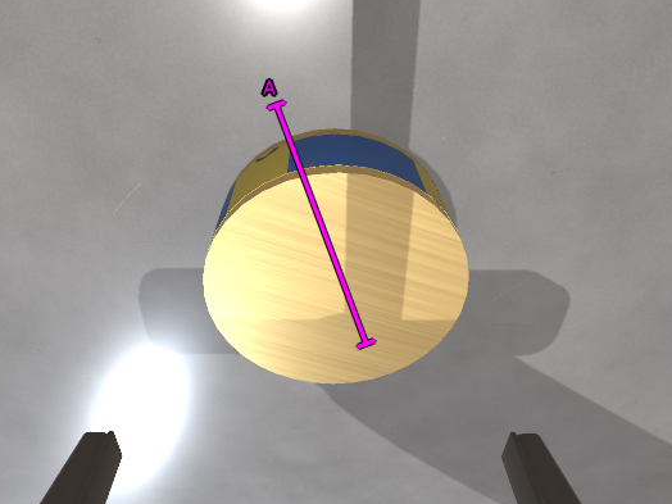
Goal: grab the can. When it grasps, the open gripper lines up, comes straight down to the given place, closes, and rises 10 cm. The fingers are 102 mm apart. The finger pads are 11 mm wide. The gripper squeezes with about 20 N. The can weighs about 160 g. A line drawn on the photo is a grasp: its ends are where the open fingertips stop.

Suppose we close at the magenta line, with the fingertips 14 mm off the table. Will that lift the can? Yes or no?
Yes
